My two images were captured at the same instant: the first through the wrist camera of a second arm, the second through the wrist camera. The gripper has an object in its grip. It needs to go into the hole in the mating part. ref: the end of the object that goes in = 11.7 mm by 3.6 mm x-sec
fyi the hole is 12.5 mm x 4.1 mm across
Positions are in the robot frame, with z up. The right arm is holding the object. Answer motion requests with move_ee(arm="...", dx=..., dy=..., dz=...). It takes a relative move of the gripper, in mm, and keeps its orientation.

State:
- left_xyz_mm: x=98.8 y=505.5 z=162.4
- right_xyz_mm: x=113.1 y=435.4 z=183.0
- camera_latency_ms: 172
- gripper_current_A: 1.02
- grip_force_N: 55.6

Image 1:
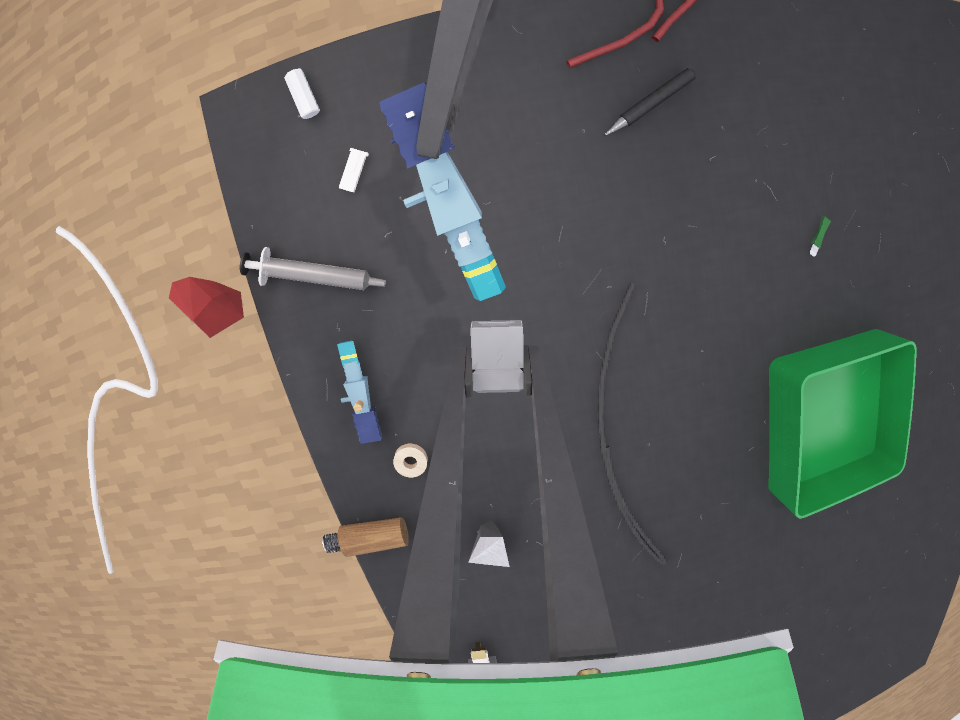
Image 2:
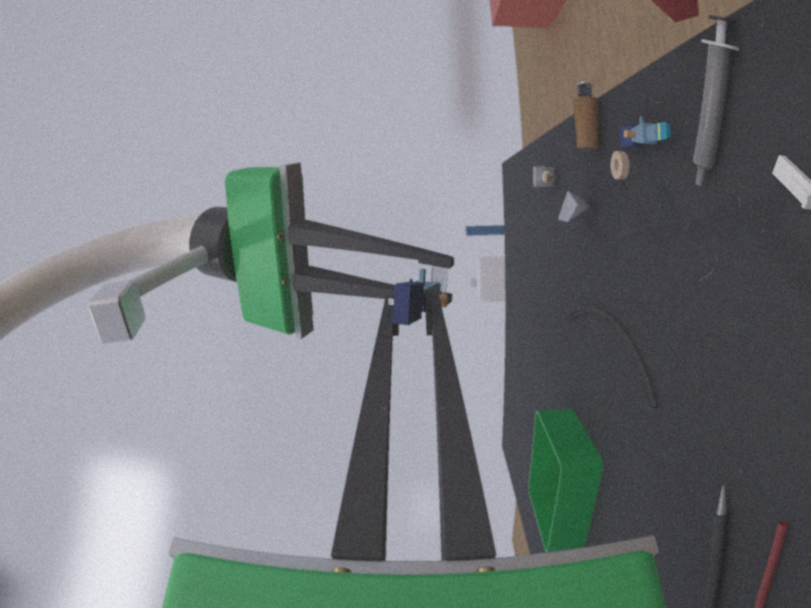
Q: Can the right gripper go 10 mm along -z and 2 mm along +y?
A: move_ee(arm="right", dx=0.0, dy=2.0, dz=-10.0)

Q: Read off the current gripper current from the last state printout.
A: 1.02 A
